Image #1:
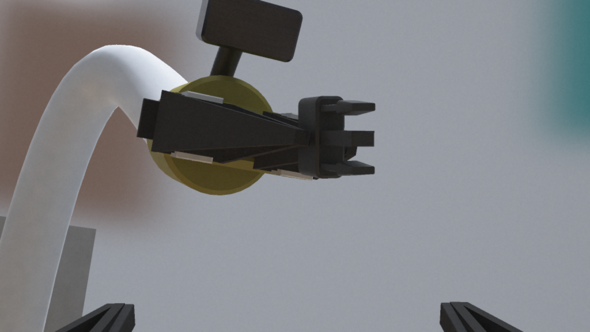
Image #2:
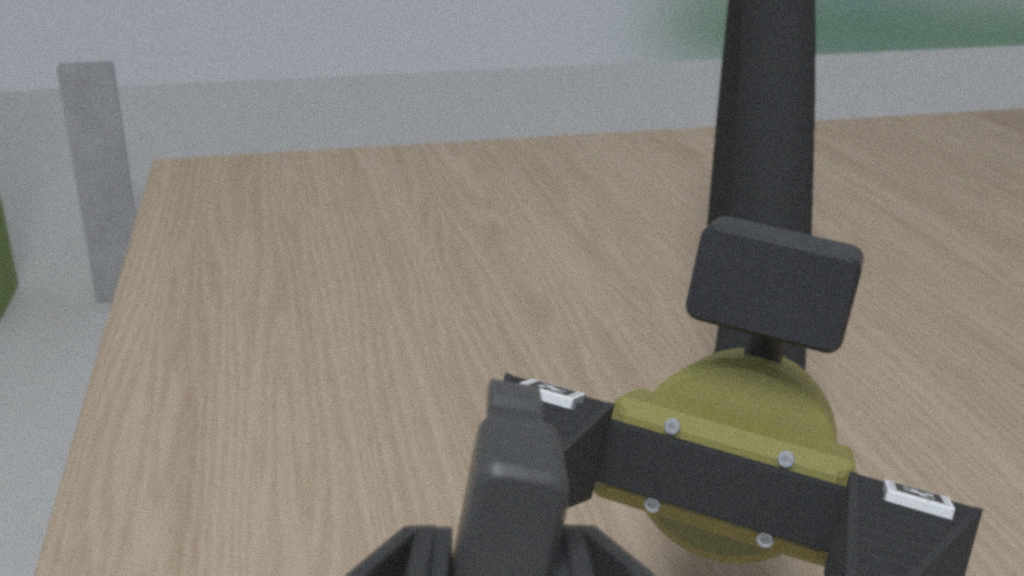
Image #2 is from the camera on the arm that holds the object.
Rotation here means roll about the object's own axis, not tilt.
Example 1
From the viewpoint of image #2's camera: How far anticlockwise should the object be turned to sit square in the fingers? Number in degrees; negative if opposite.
+11

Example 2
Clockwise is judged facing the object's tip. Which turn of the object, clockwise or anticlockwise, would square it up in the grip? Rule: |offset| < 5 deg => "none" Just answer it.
Clockwise

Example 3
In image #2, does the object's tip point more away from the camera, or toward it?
Away

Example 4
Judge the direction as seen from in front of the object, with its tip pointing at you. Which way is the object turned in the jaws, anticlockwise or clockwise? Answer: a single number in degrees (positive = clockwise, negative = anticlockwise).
-11
